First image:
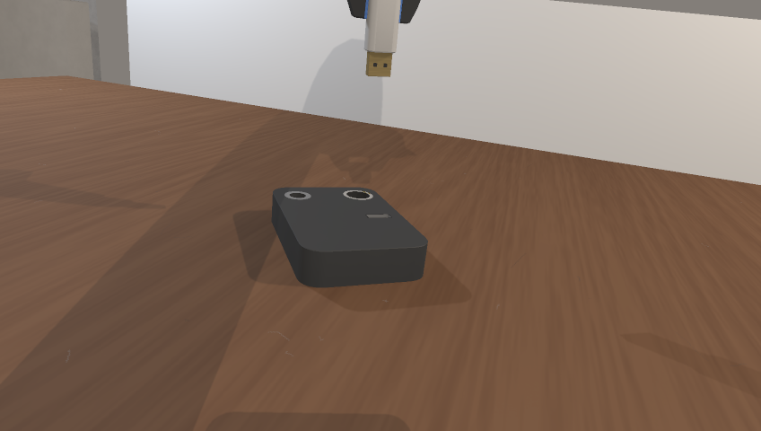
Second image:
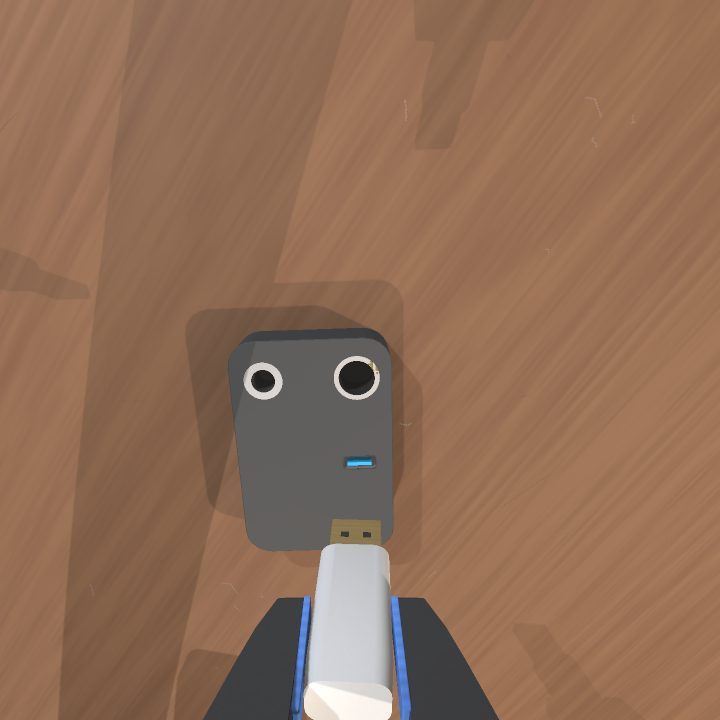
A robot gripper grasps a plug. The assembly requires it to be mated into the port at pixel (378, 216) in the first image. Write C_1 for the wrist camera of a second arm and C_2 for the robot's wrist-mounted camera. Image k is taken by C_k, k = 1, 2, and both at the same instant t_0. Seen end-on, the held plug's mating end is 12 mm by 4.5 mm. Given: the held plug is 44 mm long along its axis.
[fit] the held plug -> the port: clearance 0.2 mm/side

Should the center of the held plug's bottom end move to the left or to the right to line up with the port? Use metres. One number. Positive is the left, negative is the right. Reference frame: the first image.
-0.0079
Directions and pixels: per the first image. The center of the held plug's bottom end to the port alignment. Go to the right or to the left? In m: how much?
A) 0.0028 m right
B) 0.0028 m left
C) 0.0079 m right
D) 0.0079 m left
C
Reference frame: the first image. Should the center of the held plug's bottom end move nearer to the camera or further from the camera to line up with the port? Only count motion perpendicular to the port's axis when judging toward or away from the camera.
nearer
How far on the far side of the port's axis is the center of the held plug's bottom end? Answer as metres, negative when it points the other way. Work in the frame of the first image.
0.0171
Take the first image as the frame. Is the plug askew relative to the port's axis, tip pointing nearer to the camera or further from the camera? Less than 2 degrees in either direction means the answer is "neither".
further
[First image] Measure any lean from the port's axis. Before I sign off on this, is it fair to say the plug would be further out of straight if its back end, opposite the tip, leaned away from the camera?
No
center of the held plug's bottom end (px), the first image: [378, 75]
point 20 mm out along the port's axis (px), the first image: [382, 179]
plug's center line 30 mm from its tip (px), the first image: [383, 12]
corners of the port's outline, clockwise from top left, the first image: [365, 214], [388, 214], [391, 217], [369, 218]
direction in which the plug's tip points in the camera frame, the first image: [-0.09, 0.92, 0.39]
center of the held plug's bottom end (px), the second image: [356, 526]
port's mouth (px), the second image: [359, 462]
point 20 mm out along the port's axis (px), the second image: [360, 489]
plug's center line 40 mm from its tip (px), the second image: [349, 678]
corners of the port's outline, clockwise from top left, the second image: [343, 457], [375, 456], [375, 467], [344, 468]
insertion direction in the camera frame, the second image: [0.00, -0.29, 0.96]
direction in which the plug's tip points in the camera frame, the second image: [0.04, -0.36, 0.93]
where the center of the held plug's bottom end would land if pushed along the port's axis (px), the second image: [354, 418]
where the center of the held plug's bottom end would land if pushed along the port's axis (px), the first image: [365, 204]
